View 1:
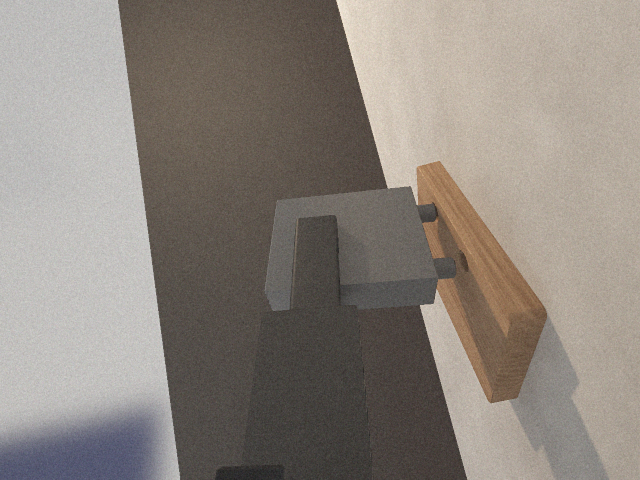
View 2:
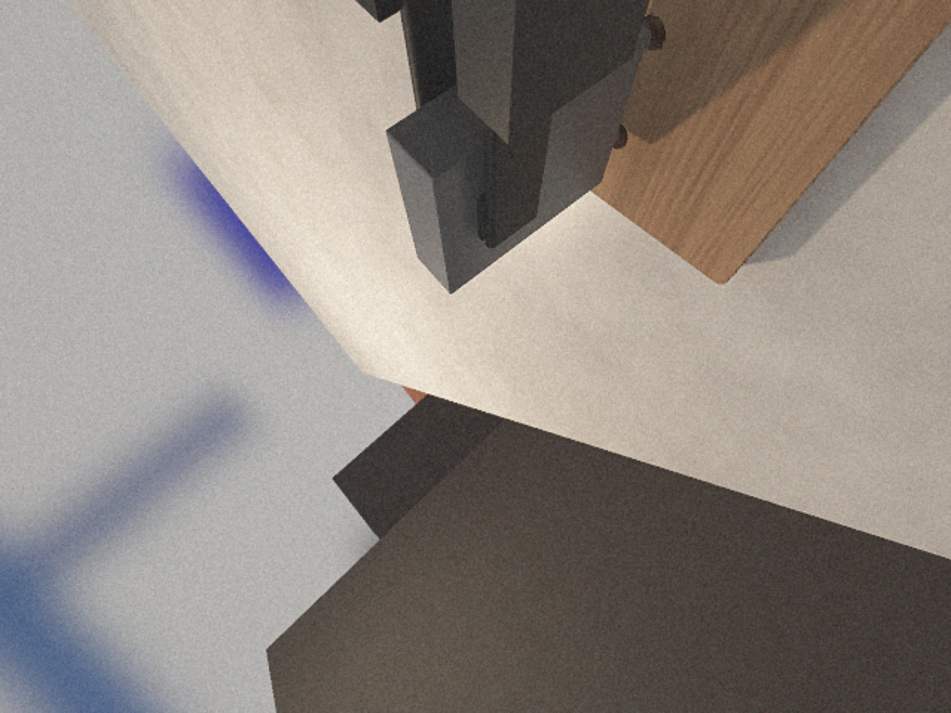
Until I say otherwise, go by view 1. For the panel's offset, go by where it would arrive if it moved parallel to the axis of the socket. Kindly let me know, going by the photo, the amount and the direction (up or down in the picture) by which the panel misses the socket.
Down, 0.8 mm
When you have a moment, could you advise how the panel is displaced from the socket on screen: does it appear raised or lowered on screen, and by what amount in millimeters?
Lowered, 0.8 mm
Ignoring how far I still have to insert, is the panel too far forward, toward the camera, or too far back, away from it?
It's too far forward.
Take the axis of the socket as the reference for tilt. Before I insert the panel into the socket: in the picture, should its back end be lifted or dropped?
Dropped
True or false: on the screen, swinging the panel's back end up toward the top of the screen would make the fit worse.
True
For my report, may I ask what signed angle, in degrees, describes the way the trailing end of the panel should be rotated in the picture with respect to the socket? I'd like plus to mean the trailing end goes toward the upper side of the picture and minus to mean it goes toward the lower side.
-8°
